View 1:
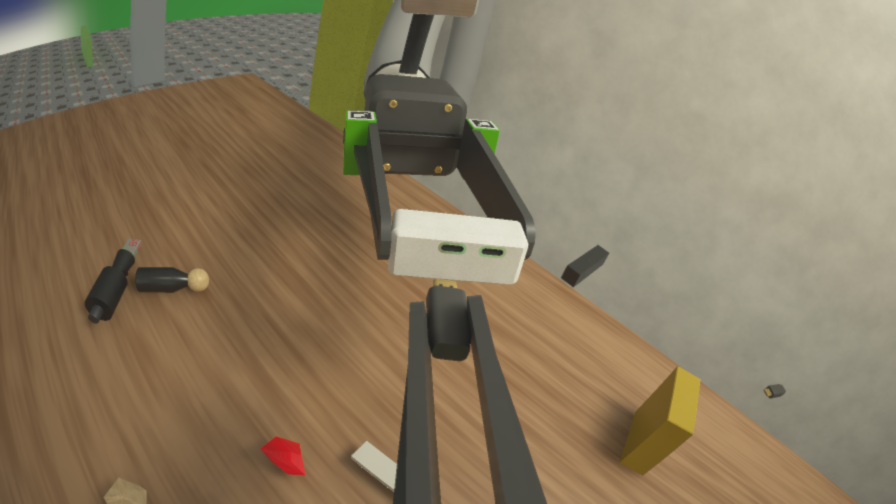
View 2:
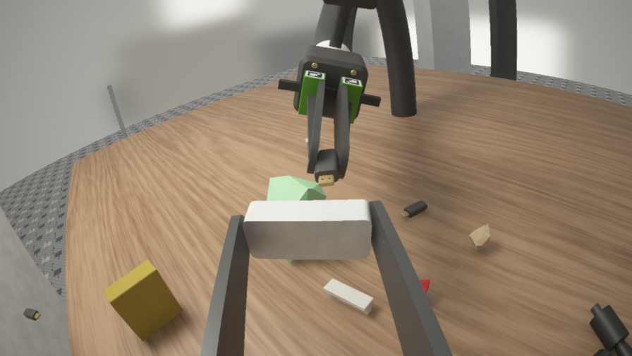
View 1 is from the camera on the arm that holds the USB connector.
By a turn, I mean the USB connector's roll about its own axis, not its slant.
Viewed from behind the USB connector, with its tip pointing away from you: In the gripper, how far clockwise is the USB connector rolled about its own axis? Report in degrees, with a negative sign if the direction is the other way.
+18
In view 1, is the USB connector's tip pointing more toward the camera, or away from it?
away
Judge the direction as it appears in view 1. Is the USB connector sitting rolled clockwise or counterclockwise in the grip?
clockwise
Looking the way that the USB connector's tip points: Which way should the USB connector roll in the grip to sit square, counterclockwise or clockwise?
counterclockwise
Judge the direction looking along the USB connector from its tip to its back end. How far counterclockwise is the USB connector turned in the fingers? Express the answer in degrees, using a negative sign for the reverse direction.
+18
